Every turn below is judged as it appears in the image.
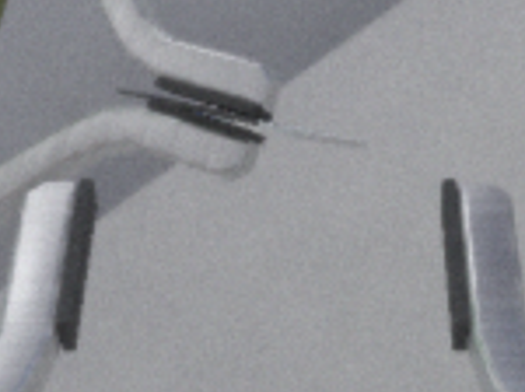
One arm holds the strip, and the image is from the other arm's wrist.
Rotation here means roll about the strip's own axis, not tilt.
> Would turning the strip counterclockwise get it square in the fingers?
no
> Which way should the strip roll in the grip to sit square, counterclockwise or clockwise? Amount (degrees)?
clockwise, 10 deg
